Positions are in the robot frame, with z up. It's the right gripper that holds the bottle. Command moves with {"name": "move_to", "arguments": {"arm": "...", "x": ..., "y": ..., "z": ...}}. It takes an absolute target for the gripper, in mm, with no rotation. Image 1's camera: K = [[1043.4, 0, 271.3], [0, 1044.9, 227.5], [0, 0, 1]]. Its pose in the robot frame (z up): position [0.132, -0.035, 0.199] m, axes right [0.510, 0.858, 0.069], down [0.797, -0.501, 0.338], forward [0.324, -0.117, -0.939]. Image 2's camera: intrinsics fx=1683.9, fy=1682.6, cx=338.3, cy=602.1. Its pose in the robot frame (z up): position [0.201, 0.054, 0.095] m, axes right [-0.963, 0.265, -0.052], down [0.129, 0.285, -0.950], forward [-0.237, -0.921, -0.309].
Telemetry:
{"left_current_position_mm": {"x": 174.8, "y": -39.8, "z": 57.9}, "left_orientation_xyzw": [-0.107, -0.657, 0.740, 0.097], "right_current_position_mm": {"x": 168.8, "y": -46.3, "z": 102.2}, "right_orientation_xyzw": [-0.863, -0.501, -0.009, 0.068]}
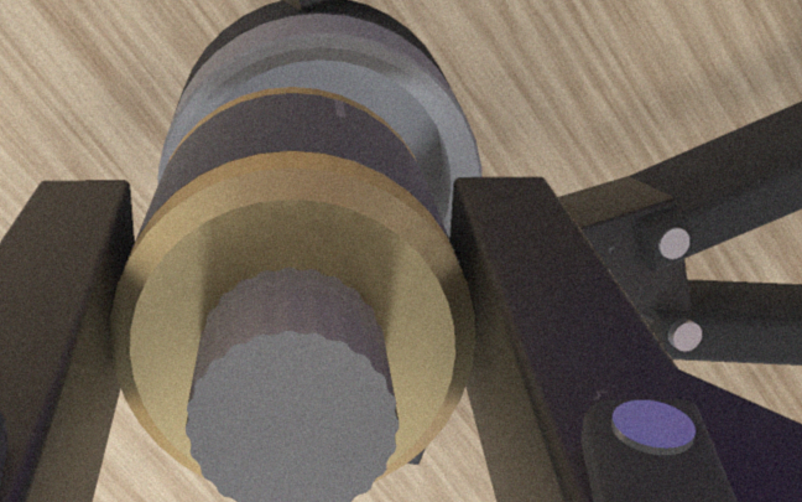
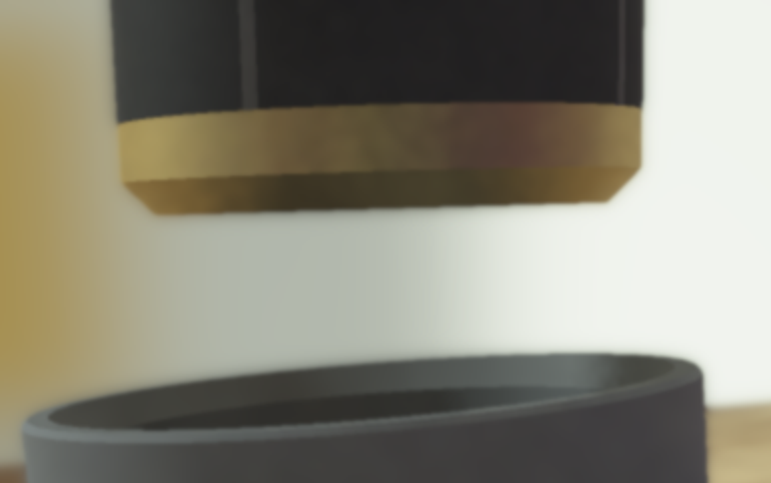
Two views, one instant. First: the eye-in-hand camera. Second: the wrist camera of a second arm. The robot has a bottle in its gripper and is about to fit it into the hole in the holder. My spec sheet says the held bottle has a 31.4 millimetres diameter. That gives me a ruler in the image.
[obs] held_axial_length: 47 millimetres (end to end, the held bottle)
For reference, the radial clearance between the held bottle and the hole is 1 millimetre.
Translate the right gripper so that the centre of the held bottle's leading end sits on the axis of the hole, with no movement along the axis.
{"name": "move_to", "arguments": {"arm": "right", "x": 171.7, "y": -44.0, "z": 102.4}}

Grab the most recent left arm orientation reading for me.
[-0.107, -0.657, 0.740, 0.097]
